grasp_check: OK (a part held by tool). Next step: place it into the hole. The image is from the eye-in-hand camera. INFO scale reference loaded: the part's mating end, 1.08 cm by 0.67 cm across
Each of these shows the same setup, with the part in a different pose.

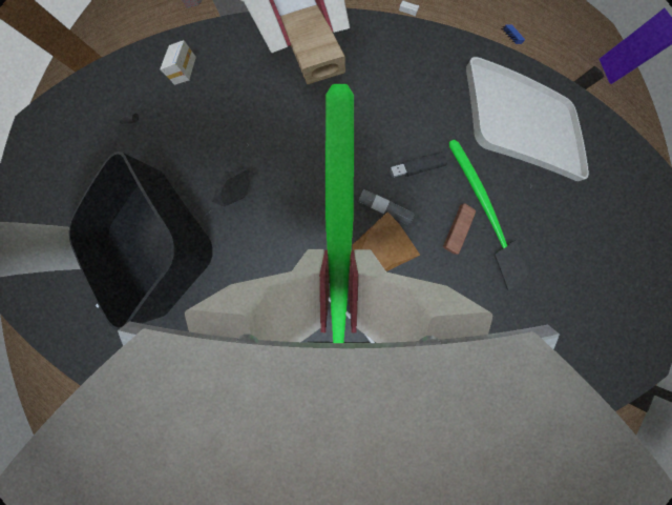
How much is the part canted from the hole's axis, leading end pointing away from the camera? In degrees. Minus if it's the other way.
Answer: -5
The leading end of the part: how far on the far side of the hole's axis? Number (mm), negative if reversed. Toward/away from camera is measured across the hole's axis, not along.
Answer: -4
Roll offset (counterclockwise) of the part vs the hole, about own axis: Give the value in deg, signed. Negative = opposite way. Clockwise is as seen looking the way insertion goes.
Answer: 0
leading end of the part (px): (339, 85)
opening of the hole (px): (325, 70)
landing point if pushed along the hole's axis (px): (329, 64)
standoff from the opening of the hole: 12 mm

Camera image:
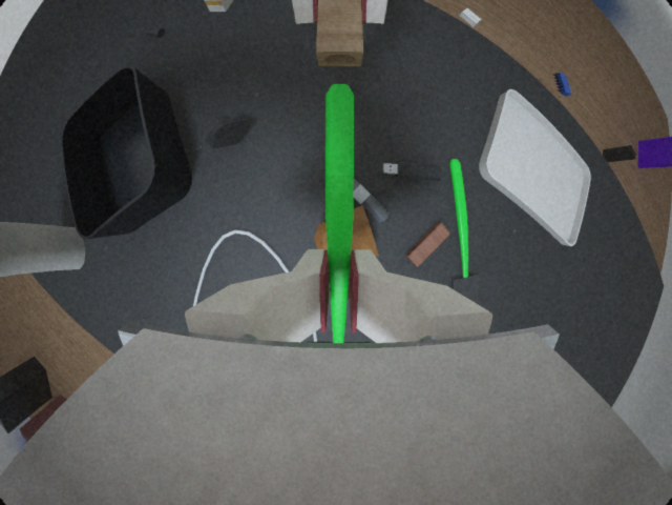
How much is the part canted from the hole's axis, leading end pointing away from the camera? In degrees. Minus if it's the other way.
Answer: 0
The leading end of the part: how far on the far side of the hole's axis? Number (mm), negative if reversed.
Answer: 0
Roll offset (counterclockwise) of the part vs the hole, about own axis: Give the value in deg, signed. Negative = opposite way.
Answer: 0
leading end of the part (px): (339, 85)
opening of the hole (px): (339, 59)
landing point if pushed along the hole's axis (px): (339, 59)
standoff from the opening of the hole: 13 mm

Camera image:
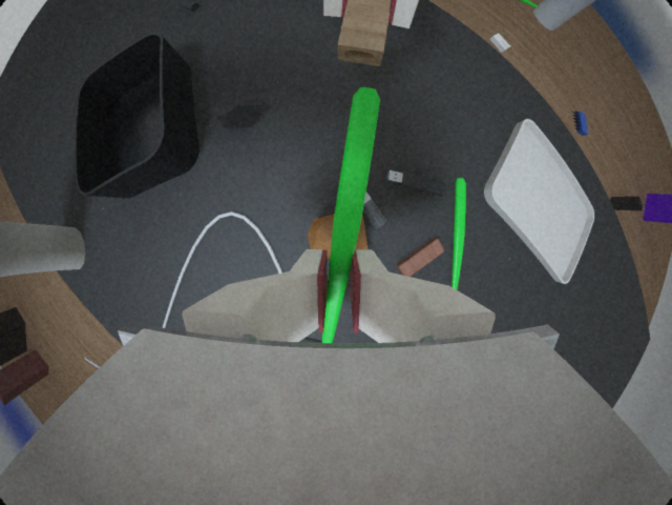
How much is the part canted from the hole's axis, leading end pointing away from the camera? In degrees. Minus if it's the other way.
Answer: 0
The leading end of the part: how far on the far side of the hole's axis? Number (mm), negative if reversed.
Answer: 2
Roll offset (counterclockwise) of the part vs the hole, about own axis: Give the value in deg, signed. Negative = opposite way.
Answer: 4
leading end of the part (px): (367, 89)
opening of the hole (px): (359, 55)
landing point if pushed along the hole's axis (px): (372, 60)
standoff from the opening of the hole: 15 mm

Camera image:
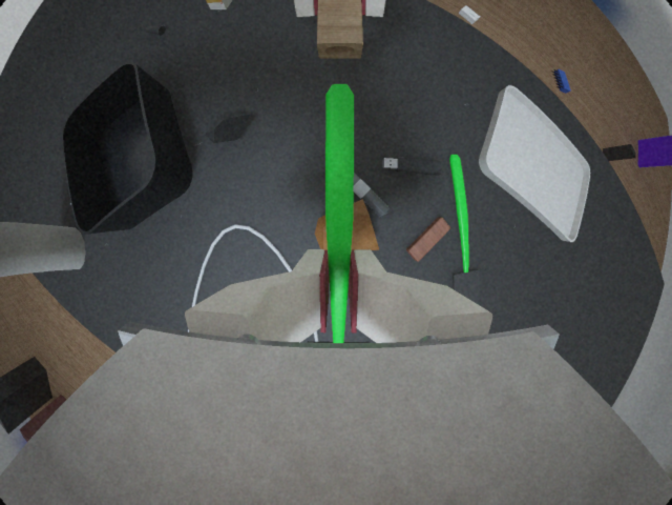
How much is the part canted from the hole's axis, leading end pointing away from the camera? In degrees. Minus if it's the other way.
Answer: 0
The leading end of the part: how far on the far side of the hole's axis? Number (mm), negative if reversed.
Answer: -1
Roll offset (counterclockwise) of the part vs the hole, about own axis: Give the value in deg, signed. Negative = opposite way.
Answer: 0
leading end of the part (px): (339, 85)
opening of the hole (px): (339, 51)
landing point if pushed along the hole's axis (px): (339, 50)
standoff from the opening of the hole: 17 mm

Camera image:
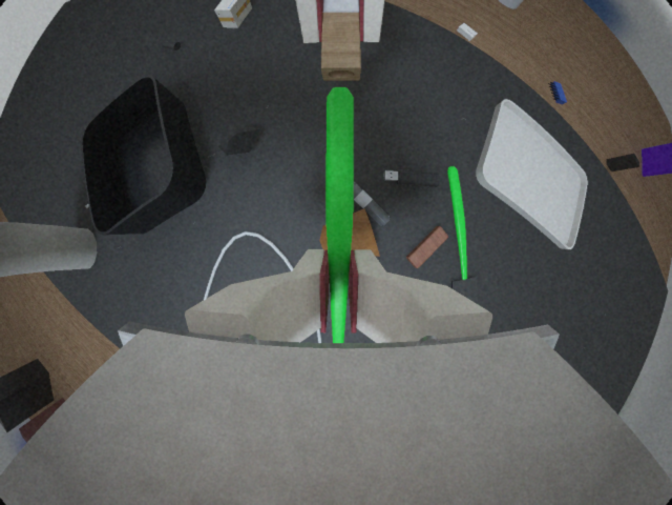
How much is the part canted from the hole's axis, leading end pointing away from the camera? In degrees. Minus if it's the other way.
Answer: 0
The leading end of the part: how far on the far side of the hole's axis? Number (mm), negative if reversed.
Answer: -14
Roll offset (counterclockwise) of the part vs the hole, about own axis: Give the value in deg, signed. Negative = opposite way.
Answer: -2
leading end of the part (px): (340, 89)
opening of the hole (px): (341, 74)
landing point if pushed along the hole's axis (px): (340, 60)
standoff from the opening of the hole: 15 mm

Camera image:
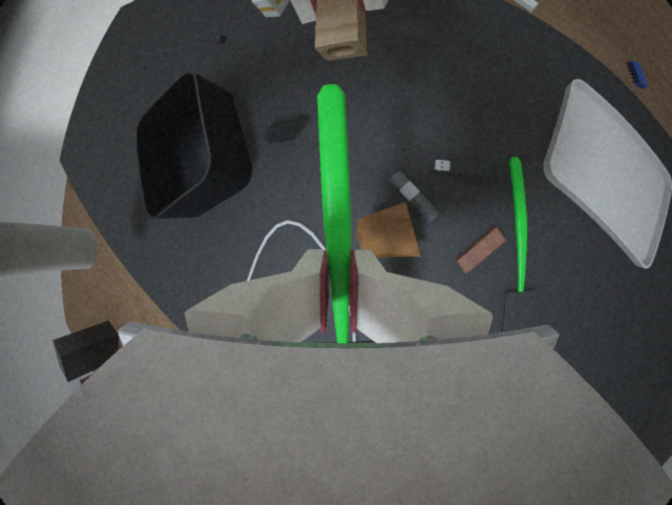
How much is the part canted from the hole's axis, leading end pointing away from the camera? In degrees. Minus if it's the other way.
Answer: 1
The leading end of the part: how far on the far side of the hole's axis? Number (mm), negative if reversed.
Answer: 1
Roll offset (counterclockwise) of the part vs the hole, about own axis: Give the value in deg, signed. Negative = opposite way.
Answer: -20
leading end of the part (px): (330, 86)
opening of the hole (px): (341, 51)
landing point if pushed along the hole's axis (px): (331, 52)
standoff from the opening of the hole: 17 mm
